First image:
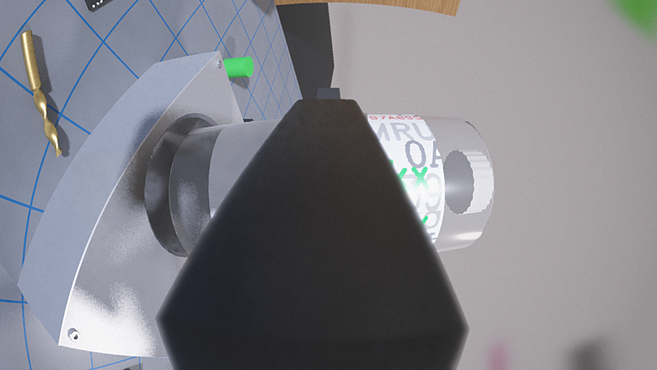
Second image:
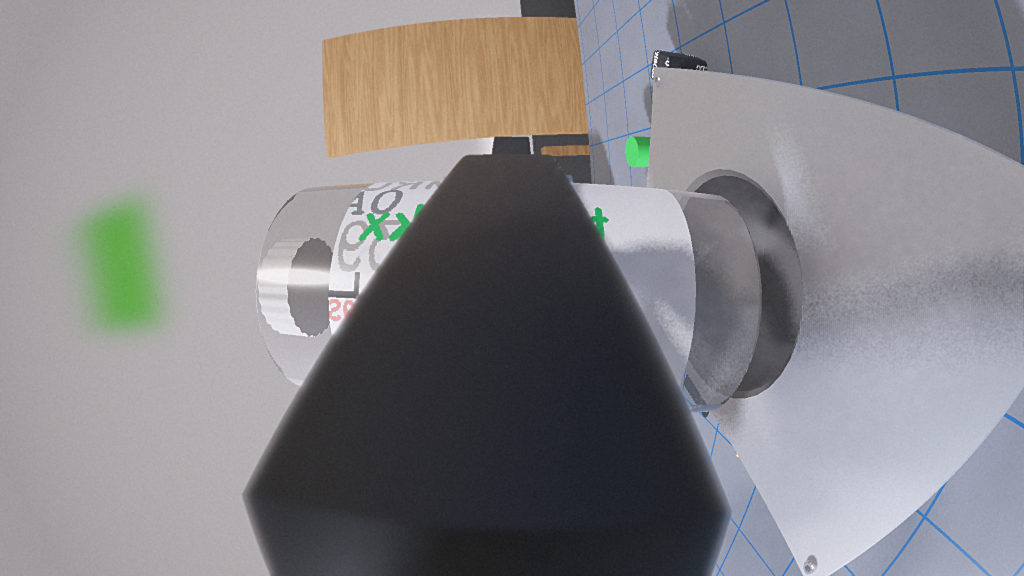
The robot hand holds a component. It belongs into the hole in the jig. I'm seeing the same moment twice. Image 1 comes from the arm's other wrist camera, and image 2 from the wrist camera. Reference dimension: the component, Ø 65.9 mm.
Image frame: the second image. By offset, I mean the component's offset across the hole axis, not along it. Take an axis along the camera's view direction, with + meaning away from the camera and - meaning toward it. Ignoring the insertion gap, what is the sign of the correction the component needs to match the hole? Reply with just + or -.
+
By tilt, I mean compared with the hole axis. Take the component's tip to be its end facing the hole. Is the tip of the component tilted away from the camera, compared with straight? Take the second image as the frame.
No
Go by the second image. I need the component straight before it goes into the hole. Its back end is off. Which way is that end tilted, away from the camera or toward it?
Away from the camera.
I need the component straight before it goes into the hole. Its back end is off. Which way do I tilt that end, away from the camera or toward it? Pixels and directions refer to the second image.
Toward the camera.
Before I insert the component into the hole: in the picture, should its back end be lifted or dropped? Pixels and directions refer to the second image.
Dropped
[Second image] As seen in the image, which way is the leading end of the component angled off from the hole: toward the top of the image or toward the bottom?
bottom
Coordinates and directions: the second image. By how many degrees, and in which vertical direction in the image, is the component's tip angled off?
9° down
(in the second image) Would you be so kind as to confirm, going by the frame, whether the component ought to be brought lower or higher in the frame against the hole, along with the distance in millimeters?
Higher, 5.0 mm
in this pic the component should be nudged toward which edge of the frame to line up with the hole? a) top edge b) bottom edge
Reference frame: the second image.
a
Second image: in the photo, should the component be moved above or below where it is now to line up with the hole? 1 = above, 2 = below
1
